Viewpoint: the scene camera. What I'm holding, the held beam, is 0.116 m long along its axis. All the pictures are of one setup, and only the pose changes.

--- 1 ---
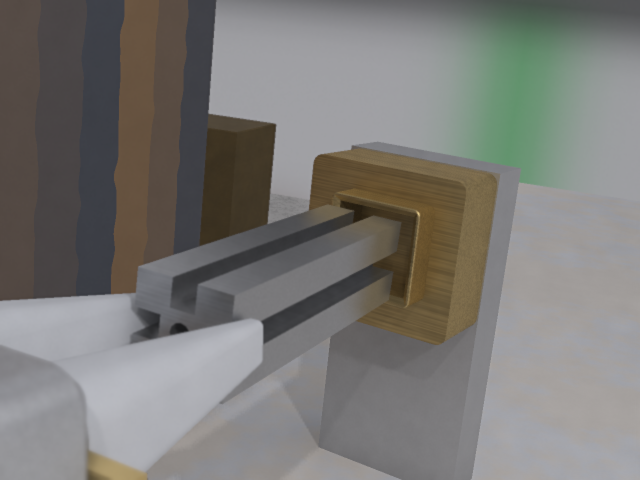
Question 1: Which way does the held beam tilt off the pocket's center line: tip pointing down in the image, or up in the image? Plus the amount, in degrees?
Up, 3 degrees
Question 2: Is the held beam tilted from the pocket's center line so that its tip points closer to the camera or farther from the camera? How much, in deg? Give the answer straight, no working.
Farther, 5 degrees
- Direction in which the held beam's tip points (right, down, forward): [0.44, -0.18, 0.88]

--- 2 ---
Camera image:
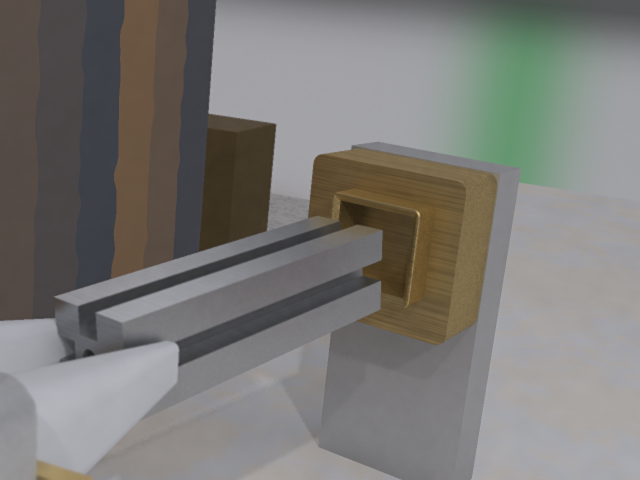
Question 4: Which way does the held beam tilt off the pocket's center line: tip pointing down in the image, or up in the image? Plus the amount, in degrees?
Up, 1 degree
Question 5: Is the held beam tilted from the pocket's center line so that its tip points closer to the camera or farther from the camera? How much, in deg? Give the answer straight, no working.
Closer, 9 degrees
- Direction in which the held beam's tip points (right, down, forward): [0.64, -0.22, 0.74]

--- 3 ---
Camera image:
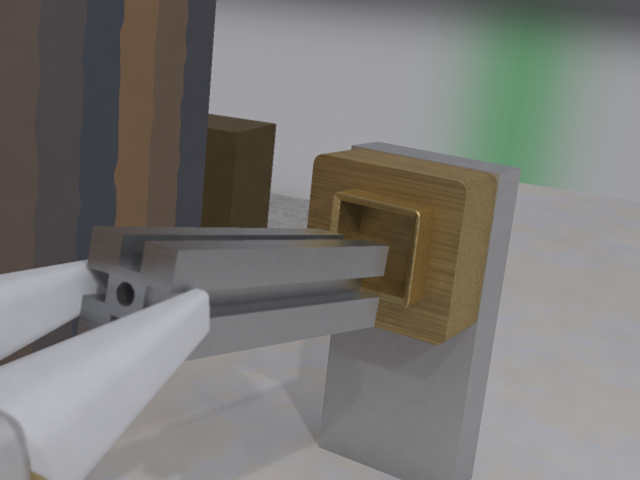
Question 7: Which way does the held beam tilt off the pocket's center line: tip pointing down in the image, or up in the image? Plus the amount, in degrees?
Down, 8 degrees
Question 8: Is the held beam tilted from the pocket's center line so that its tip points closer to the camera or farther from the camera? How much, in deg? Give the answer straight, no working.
Farther, 4 degrees
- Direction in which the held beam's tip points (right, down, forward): [0.52, -0.01, 0.85]

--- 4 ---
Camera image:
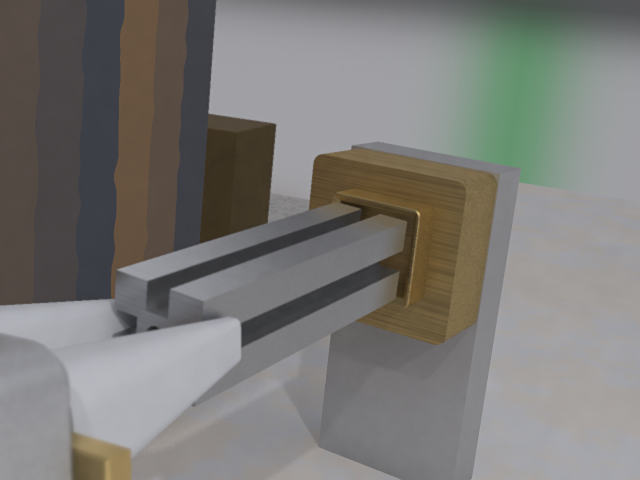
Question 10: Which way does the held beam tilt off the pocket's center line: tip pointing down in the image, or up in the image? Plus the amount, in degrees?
Up, 2 degrees
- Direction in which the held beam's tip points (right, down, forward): [0.53, -0.20, 0.83]

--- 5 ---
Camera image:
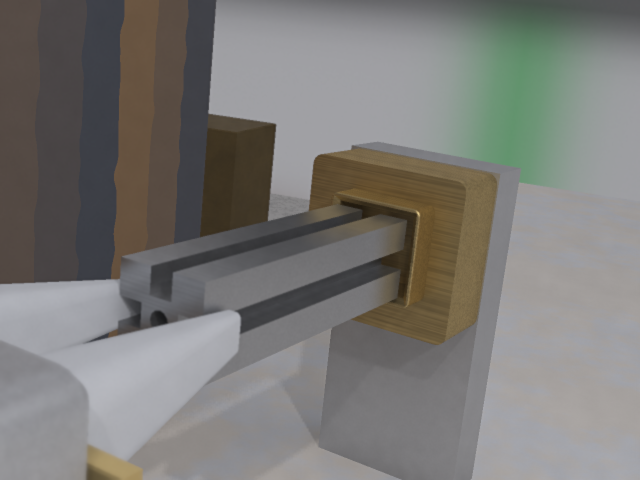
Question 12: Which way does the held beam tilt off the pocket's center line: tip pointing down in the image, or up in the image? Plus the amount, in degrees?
0 degrees
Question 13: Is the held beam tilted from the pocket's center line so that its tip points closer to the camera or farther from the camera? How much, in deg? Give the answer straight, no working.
0 degrees
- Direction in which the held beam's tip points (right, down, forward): [0.53, -0.16, 0.83]
